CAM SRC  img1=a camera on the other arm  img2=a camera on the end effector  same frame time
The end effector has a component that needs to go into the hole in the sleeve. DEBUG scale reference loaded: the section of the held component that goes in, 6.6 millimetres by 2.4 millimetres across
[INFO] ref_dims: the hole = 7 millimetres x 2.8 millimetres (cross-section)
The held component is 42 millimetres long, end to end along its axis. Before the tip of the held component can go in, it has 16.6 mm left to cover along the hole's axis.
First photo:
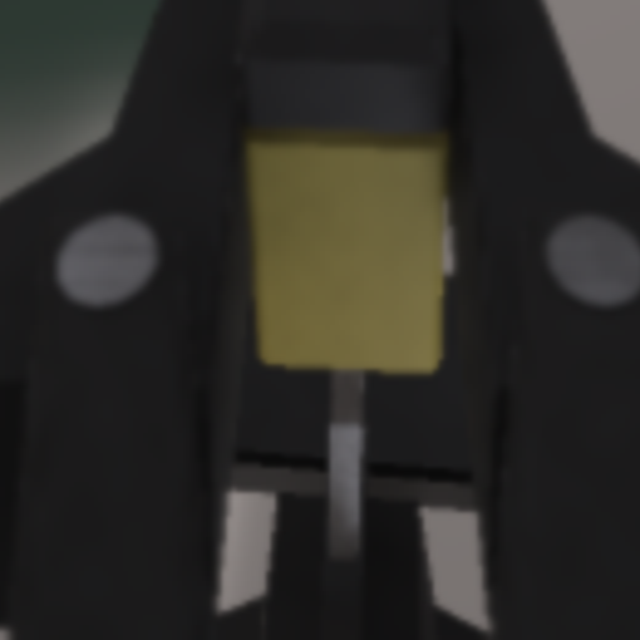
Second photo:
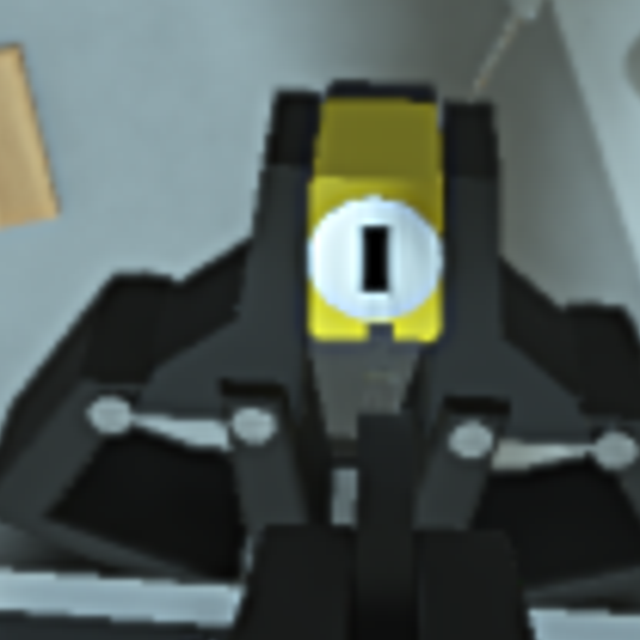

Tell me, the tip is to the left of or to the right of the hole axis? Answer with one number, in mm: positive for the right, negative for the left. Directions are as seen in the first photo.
-1

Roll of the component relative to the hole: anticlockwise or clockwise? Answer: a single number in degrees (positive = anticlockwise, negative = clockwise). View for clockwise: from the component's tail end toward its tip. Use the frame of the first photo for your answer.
0

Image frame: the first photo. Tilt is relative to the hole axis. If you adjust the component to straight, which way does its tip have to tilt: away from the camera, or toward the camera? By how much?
Toward the camera, 2 degrees

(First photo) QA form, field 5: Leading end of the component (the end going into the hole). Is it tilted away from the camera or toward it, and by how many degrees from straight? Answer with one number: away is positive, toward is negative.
2°

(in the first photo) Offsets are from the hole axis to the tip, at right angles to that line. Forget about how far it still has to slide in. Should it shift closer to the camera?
Yes

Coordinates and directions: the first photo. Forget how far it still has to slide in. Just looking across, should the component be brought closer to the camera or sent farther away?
closer
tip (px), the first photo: (348, 357)
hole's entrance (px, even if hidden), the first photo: (353, 243)
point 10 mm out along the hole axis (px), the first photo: (355, 324)
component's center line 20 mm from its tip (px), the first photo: (346, 500)
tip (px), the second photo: (379, 332)
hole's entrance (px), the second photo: (375, 259)
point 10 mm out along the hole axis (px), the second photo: (373, 308)
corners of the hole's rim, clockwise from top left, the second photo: (360, 225), (391, 226), (389, 293), (360, 293)
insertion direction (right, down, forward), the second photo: [0.04, -0.24, 0.97]
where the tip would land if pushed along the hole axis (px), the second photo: (382, 249)
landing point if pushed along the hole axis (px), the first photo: (346, 228)
